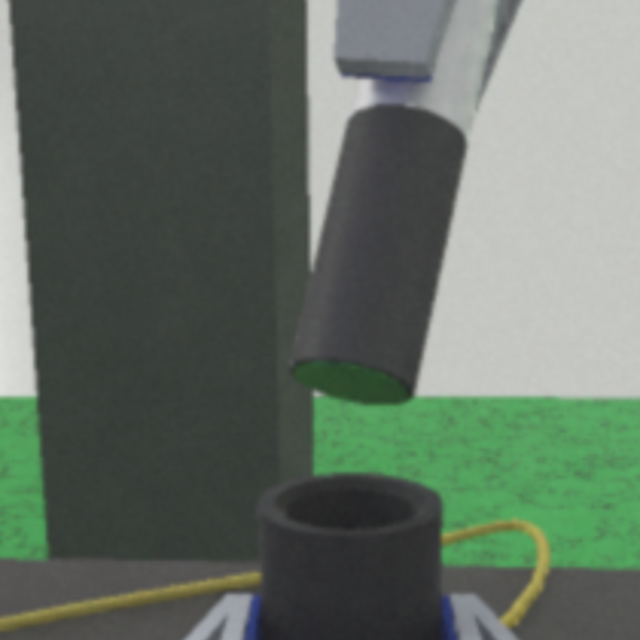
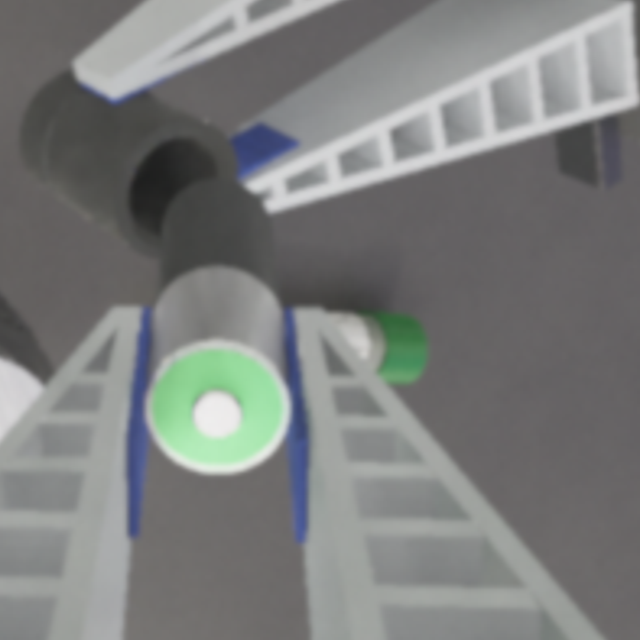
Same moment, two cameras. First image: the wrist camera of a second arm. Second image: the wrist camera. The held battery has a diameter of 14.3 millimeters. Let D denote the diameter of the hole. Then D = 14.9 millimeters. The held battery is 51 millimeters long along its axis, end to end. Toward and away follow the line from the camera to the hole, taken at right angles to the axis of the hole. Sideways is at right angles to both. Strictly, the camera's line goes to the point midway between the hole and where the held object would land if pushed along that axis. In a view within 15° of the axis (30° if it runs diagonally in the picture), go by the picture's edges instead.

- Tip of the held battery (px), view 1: (351, 385)
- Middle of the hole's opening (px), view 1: (350, 501)
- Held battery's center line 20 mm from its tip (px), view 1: (387, 221)
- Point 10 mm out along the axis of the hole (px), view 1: (349, 416)
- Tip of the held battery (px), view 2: (217, 228)
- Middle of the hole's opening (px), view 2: (178, 190)
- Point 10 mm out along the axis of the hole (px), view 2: (219, 214)
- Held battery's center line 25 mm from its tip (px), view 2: (217, 305)
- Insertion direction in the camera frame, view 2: [-0.51, -0.31, 0.80]
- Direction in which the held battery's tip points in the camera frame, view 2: [0.07, -0.32, 0.95]
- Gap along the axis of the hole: 13 mm
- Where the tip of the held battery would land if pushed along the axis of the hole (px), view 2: (164, 196)
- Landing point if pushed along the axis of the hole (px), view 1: (351, 495)
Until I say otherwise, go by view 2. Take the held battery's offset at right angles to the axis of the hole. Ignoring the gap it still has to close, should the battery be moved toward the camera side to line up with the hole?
No
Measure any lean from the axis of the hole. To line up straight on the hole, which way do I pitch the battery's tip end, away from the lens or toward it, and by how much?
Toward the lens, 31°
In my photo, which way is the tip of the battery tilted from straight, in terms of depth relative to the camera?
Away from the camera
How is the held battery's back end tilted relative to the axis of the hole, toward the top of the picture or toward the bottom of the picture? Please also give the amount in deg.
17 deg down
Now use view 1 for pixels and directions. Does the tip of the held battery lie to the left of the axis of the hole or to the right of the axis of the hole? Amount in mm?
0 mm
